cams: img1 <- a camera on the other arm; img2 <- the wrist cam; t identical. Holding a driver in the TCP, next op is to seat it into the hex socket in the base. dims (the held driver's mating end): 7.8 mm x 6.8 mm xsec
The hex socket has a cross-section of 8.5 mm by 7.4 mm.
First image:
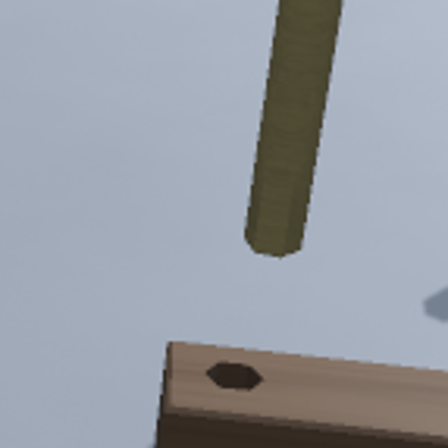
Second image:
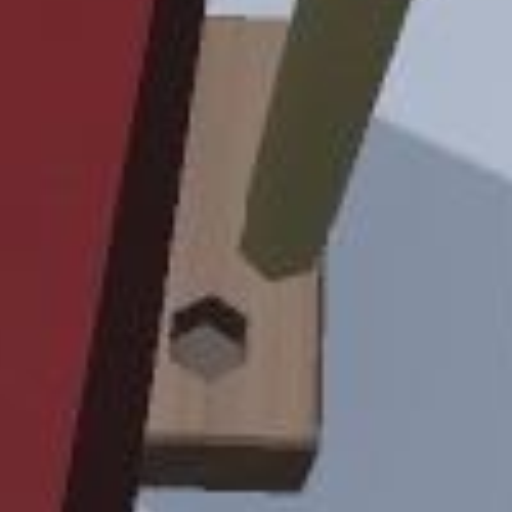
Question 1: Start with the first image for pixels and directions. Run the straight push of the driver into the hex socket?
No. Twist the driver 12° counterclockwise, as seen from its top. Shift the driver 2 mm left and 4 mm away from the camera. Then guide it straight in.
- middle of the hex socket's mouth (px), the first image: (234, 376)
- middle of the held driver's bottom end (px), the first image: (271, 246)
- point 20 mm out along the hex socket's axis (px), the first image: (253, 249)
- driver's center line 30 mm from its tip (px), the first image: (306, 29)
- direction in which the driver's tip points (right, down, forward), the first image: [-0.08, 0.88, 0.46]
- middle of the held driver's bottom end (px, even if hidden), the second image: (280, 242)
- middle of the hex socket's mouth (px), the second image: (209, 338)
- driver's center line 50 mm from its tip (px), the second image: (350, 10)
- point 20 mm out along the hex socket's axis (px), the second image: (226, 270)
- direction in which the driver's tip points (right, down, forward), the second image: [-0.16, 0.52, 0.84]
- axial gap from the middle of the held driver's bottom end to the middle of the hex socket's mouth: 23 mm
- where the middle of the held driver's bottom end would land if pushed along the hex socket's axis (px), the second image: (256, 320)
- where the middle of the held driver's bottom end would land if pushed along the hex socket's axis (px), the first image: (248, 393)
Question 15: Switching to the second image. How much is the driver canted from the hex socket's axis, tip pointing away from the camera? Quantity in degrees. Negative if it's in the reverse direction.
0
